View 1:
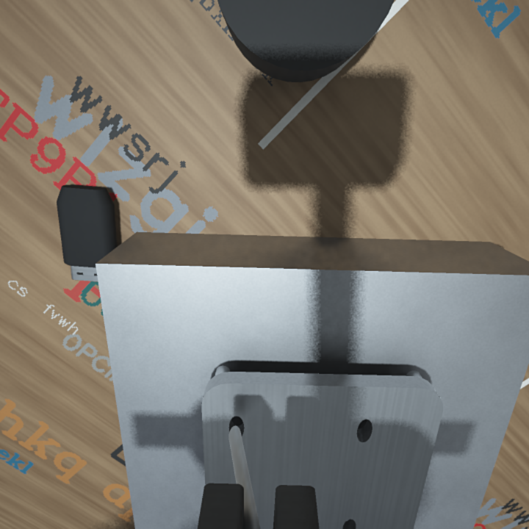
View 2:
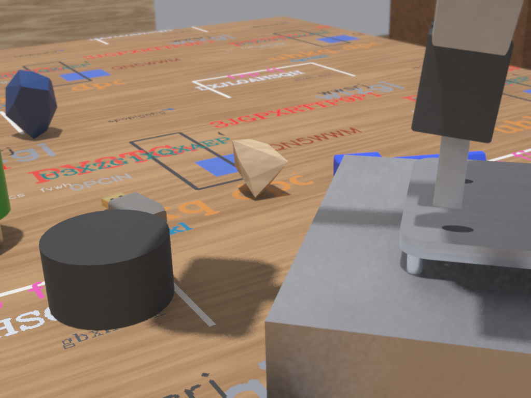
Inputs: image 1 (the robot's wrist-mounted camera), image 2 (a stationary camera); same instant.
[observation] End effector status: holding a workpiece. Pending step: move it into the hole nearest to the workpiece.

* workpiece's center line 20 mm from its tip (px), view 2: (454, 143)
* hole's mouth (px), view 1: (236, 427)
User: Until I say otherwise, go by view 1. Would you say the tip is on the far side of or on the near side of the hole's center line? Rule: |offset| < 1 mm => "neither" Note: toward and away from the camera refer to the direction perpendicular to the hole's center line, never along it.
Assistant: near side
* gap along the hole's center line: 7.4 mm
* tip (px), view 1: (234, 436)
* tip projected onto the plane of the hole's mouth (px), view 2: (445, 227)
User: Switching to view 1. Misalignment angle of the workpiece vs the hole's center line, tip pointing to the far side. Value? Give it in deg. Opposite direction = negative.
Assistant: -1
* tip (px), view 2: (447, 206)
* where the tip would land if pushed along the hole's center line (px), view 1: (236, 418)
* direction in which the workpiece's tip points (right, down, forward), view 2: [-0.08, 0.98, 0.18]
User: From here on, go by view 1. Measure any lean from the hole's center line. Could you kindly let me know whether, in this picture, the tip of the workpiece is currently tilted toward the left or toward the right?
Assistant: The tip is tilted toward the left.
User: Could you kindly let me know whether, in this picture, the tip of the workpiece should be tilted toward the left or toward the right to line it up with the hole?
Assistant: The tip should be tilted toward the right.
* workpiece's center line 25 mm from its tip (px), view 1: (249, 516)
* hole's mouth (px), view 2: (457, 228)
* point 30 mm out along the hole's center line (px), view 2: (465, 139)
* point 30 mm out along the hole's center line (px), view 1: (226, 517)
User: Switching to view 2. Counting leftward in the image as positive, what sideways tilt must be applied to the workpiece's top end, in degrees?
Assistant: 2°
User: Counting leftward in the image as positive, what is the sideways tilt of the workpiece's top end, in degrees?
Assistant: -2°
